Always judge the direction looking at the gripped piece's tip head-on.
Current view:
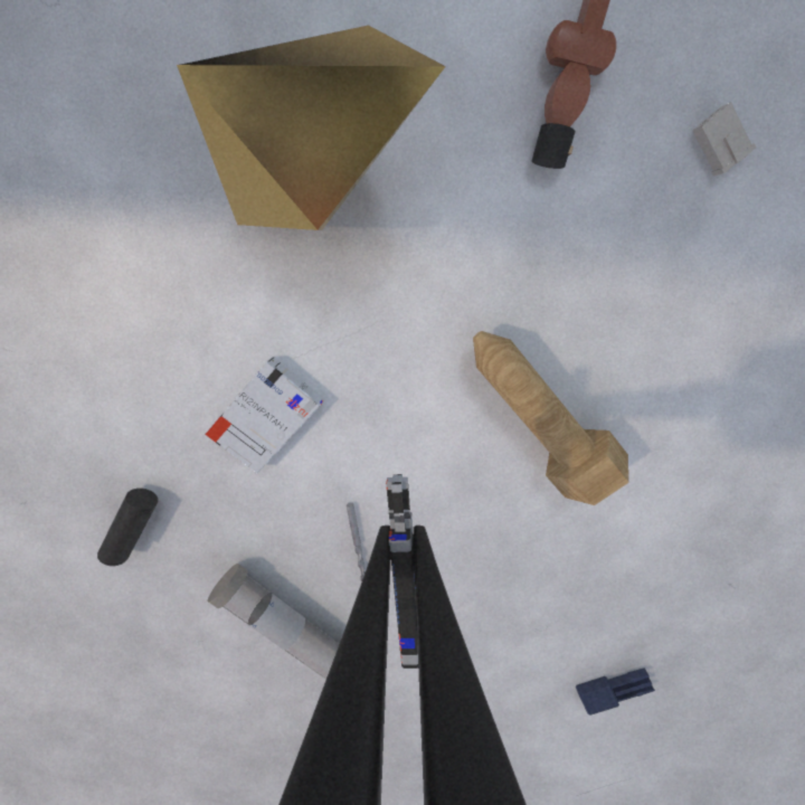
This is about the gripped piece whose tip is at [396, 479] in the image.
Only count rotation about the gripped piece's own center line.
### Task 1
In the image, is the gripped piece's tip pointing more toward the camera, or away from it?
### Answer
toward

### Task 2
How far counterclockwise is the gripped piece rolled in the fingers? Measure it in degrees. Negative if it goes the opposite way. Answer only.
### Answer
-2.8
